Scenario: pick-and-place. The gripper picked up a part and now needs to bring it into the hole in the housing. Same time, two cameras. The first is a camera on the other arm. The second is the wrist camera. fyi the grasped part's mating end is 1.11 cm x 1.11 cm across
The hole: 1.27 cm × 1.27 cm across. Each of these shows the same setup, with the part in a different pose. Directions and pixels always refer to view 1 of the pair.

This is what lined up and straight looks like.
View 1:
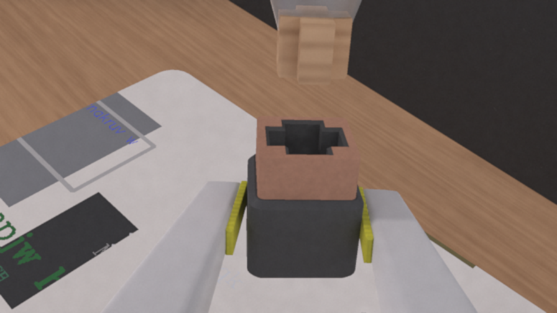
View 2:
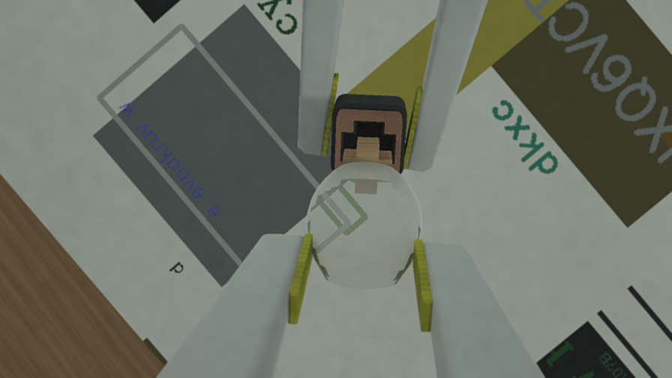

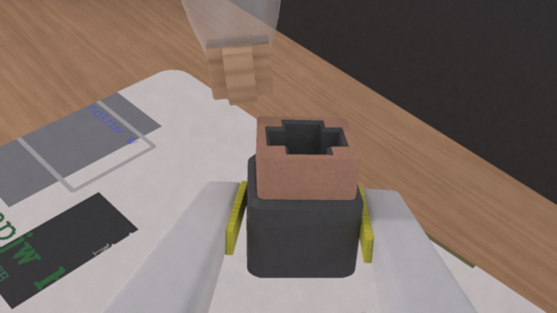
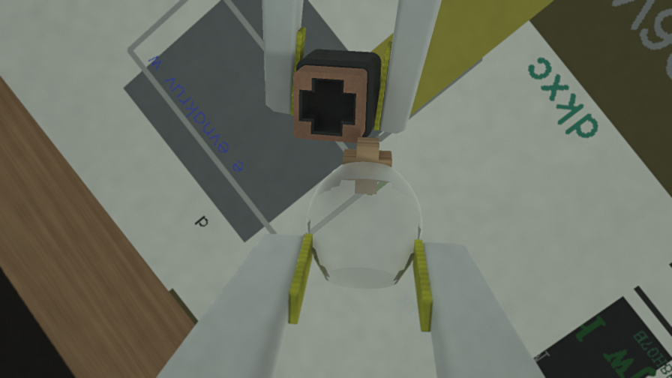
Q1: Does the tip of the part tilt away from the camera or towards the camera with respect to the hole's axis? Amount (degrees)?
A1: 4° away

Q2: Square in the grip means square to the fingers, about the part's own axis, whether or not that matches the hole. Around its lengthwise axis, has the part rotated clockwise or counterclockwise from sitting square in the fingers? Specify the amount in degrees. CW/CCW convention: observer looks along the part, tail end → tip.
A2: 0°

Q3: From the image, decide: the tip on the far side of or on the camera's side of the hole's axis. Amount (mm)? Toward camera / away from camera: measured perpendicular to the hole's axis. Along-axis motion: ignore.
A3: 10.3 mm to the far side

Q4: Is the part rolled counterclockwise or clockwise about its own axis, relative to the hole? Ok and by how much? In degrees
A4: 0°
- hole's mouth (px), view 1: [305, 136]
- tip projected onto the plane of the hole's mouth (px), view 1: [243, 109]
